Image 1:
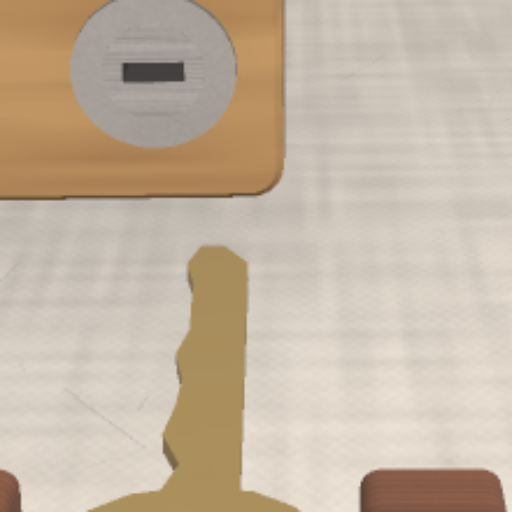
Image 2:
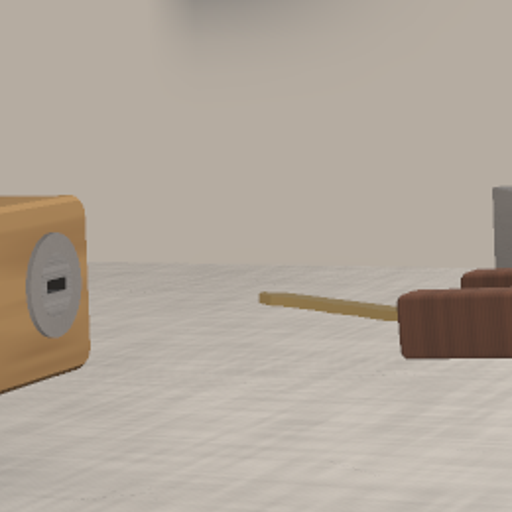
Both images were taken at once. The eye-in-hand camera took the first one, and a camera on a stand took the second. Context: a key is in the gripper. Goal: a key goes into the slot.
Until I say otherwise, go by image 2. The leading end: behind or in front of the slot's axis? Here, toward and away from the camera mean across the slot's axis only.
Behind
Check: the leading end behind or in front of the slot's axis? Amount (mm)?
Behind, 10 mm
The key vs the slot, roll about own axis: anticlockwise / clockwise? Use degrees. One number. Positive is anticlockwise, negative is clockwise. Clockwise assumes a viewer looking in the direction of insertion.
0
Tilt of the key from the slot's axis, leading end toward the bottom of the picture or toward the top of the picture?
Up
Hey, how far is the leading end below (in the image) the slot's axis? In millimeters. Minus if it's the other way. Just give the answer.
2
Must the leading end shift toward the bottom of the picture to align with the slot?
No
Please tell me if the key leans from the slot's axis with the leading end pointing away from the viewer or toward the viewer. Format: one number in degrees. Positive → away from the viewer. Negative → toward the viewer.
-1
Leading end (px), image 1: (212, 253)
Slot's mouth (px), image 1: (153, 72)
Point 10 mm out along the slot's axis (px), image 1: (145, 103)
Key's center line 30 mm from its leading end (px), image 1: (195, 479)
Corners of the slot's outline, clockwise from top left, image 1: (121, 62), (184, 62), (184, 81), (122, 82)
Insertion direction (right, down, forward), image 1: [-0.03, -0.29, 0.96]
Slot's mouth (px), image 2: (56, 285)
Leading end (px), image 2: (261, 297)
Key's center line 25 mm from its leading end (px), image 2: (380, 312)
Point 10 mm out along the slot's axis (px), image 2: (100, 286)
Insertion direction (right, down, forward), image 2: [-0.88, 0.02, 0.47]
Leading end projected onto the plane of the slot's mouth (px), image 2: (79, 293)
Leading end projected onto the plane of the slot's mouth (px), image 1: (228, 91)
